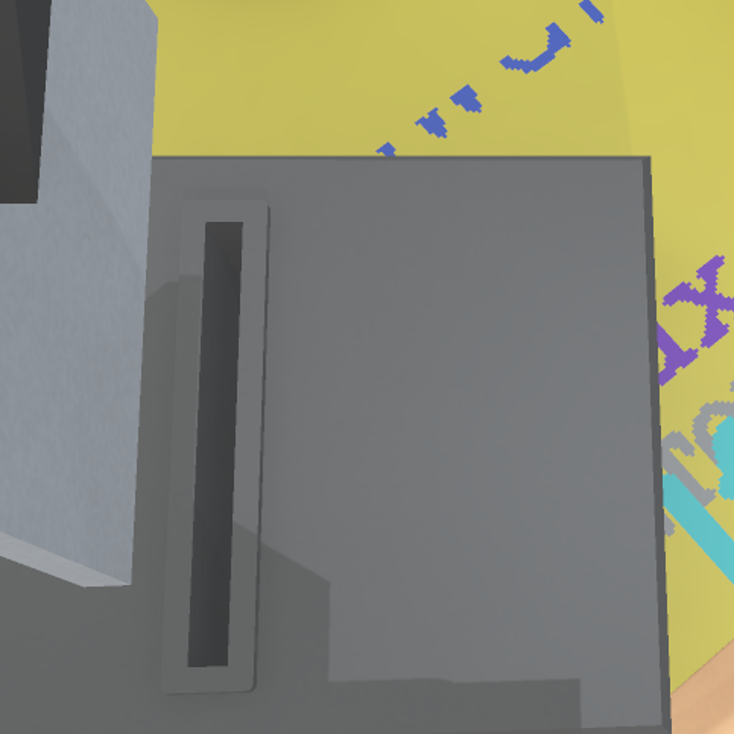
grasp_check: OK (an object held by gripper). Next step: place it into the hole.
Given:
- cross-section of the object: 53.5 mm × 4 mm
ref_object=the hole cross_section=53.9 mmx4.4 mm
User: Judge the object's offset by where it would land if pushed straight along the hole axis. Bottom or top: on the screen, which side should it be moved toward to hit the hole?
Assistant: bottom

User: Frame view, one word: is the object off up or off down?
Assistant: up

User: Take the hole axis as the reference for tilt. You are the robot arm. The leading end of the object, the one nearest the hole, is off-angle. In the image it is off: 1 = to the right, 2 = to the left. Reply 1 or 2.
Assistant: 1

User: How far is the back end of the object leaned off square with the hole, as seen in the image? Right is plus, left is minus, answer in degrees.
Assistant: -5°

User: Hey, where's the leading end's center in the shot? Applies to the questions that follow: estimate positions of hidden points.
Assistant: (123, 290)

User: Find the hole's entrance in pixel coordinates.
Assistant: (216, 435)

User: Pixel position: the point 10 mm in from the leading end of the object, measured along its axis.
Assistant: (74, 245)

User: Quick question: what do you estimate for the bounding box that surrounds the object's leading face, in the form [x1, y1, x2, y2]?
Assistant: [84, 20, 159, 587]

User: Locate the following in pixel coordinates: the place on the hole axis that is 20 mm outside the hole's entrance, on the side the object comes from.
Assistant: (166, 382)

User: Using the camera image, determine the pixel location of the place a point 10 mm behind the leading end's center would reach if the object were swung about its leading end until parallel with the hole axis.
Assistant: (84, 245)

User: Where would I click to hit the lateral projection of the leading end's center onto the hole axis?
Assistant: (100, 310)

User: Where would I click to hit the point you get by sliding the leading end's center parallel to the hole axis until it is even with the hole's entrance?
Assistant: (233, 420)
